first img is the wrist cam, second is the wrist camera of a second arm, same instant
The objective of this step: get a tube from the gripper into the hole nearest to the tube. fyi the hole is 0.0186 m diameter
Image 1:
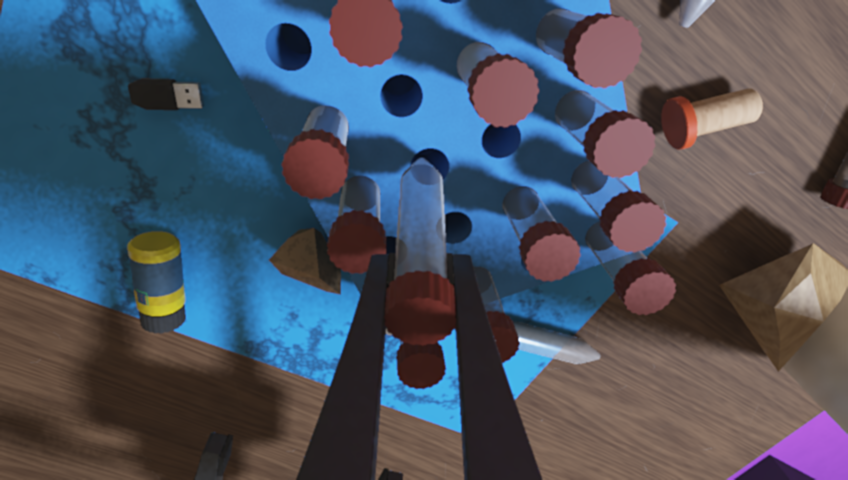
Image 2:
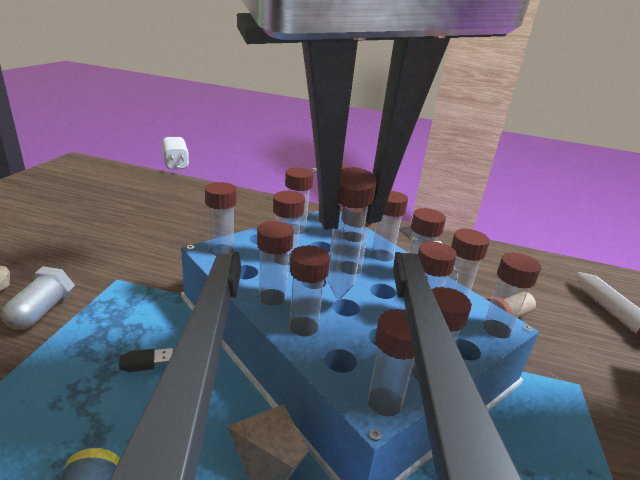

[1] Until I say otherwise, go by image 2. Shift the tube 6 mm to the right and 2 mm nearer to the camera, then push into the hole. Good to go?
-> No. Swing the tube's tail end 12° further from the camera, pivoting on its tip. Then make that move, and push it straight in.
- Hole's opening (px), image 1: (429, 166)
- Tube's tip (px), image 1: (421, 162)
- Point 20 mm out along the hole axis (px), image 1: (434, 183)
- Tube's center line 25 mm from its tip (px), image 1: (421, 194)
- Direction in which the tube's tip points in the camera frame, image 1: [0.00, -0.65, 0.76]
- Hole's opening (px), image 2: (346, 307)
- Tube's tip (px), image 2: (338, 296)
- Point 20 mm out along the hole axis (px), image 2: (349, 282)
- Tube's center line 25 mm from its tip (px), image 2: (342, 270)
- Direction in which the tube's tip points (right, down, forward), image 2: [-0.07, 0.75, 0.65]
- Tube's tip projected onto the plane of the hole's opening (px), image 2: (337, 304)
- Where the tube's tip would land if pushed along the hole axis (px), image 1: (420, 157)
